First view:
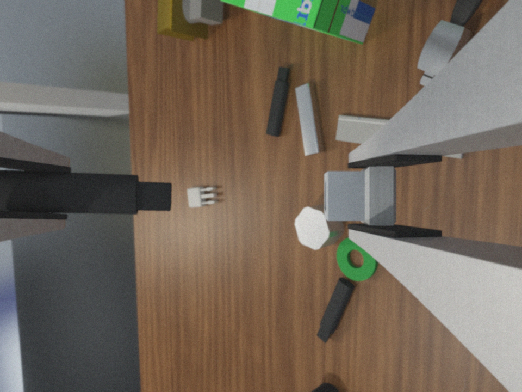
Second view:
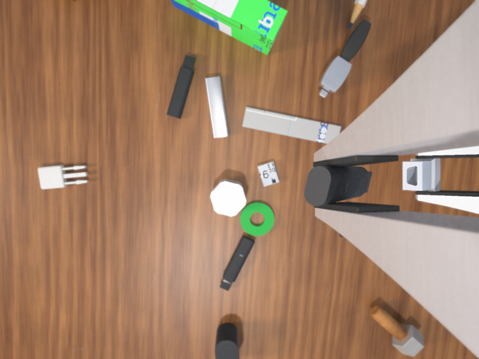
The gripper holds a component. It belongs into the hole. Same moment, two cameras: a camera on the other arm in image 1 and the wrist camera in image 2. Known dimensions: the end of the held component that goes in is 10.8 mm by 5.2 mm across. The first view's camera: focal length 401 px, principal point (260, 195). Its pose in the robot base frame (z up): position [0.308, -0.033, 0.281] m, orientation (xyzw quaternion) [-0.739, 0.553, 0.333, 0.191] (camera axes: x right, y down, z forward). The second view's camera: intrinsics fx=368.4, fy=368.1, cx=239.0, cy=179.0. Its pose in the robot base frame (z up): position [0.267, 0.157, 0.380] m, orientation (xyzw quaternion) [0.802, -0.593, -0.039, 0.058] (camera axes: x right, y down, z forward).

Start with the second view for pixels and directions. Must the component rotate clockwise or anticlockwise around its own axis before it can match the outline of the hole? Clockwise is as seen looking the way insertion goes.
anticlockwise
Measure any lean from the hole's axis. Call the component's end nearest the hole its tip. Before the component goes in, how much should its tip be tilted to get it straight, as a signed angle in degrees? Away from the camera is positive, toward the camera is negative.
-15°
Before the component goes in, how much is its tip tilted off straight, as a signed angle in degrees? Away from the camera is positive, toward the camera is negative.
+15°
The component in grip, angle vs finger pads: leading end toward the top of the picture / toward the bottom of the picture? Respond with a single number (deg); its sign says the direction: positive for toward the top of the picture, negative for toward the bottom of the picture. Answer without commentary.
2
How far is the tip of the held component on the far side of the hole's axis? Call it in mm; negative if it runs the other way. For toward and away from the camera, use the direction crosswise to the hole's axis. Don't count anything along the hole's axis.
-3
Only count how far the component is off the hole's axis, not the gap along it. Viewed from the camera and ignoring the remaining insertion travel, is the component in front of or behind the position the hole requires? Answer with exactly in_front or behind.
in_front
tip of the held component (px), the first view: (171, 195)
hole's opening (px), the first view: (325, 195)
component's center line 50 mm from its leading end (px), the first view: (25, 191)
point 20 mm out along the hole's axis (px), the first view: (271, 195)
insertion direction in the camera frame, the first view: [1.00, 0.00, -0.08]
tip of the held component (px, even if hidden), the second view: (365, 181)
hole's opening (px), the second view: (412, 175)
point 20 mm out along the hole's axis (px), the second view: (396, 177)
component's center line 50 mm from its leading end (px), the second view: (328, 185)
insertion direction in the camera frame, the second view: [0.76, -0.05, 0.65]
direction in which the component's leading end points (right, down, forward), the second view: [0.56, -0.03, 0.83]
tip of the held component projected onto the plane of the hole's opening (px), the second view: (416, 175)
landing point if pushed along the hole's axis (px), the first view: (326, 195)
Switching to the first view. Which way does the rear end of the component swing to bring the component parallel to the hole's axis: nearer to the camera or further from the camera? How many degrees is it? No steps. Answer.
further, 15°
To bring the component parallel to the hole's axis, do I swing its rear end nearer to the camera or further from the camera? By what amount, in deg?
further, 15°
